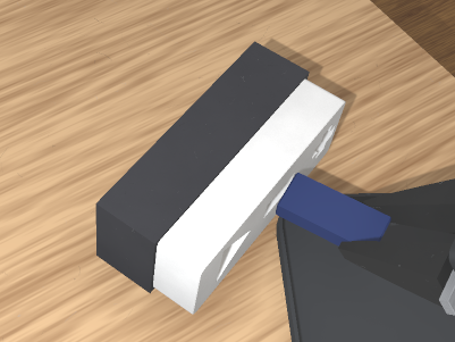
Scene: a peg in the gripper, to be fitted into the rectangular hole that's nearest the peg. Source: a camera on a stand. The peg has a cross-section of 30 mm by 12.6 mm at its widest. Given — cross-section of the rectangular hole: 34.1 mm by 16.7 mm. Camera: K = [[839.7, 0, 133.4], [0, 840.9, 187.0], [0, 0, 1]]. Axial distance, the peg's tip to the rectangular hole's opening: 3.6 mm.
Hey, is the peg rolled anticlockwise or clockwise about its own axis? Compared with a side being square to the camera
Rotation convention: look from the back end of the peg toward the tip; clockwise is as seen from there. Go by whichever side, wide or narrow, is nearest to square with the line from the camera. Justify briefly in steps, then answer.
Across its tip, its midline runs from (276, 207) to (294, 177)
Square to the camera, that would run from (276, 210) to (294, 174)
So it's rolled about 30° clockwise
Answer: Clockwise
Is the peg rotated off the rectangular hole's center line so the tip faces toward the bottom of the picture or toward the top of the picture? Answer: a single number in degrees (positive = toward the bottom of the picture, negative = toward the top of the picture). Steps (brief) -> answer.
Tip at (285, 192)
50 mm back along its center line: (353, 226)
If it were straight, that would be at (350, 232)
The difference has a component of 7.4 px toward the top of the picture
At about 1.53 px/mm, that's 7.4 / 1.53 = 4.8 mm
Its back end leans asin(4.8 / 50) = 6° that way, so its tip points toward the bottom of the picture
Answer: +6
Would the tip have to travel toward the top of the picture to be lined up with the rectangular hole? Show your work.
Tip at (285, 192), rectangular hole at (279, 195)
Gap along the axis ≈ 3.6 mm
Pushed straight in, it lands at (281, 189)
Its miss has a component of 6.1 px toward the top of the picture
Scale that way ≈ 1.47 px/mm
Offset = 6.1 / 1.47 = 4.1 mm
Answer: No
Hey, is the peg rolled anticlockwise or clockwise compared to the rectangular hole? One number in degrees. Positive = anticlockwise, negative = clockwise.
+5
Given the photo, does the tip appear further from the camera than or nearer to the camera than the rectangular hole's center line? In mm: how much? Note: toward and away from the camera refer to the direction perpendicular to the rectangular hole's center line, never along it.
Unclear from this view: somewhere between 10.0 mm nearer and 7.0 mm further. A closer look or another angle would help.
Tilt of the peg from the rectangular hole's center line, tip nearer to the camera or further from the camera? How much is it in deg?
3° nearer
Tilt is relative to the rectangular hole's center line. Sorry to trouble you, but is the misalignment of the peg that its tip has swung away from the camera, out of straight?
No
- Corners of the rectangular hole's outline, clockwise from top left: (294, 172), (290, 186), (263, 218), (267, 205)
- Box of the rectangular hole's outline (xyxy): [263, 172, 294, 218]
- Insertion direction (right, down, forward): [-0.79, -0.52, 0.33]
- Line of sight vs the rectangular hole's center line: 79°
